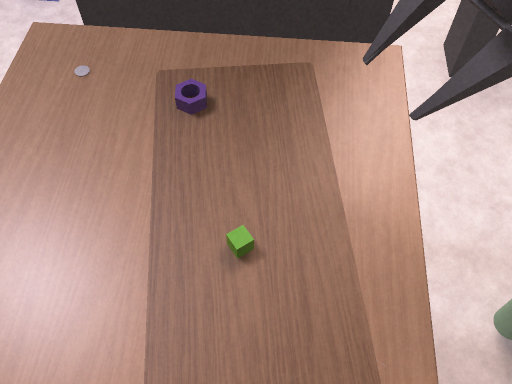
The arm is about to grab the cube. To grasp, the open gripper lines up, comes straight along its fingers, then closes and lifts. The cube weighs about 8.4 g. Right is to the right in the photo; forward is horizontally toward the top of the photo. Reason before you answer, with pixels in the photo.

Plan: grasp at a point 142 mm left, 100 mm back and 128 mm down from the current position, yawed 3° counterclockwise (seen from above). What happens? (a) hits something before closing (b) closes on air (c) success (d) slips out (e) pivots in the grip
Open fingertips: [223, 217] and [255, 273]
Their height above the table: 6 mm
Way in: clear.
The fingers overlap it by 19 mm from their tips.
Width at the pads: 21 mm
Once gripped, the pads press on it head-on.
Weight: about 8.4 g
Center of mass: [240, 241]
The pads can hold that.
Answer: c
